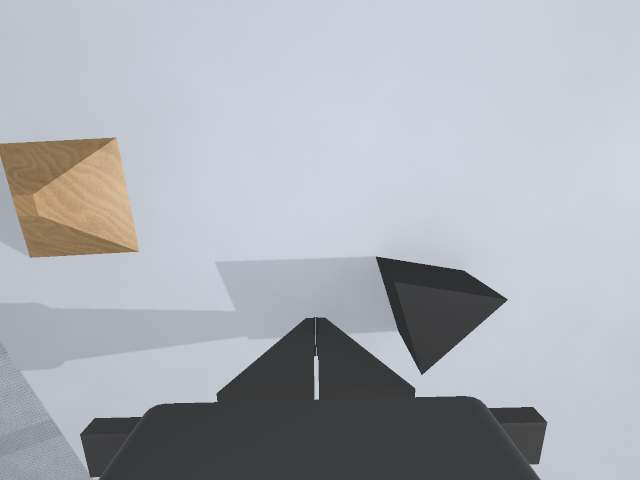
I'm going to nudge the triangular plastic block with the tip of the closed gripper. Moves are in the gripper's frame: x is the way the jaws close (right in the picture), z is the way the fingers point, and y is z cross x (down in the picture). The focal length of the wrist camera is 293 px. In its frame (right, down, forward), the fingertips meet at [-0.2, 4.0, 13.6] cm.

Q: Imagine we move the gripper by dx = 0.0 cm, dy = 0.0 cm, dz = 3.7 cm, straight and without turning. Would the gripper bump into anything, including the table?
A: Yes.
